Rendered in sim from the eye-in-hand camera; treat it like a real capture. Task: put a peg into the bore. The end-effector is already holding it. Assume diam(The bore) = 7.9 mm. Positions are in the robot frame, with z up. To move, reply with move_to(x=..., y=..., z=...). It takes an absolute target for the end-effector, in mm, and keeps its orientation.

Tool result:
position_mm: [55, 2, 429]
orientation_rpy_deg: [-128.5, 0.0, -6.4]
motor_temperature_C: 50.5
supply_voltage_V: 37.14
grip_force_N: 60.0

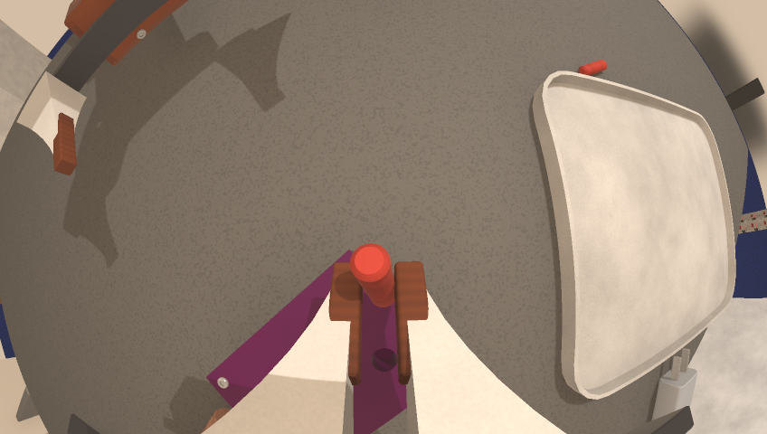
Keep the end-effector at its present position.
move_to(x=55, y=2, z=429)
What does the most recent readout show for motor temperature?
50.5 C
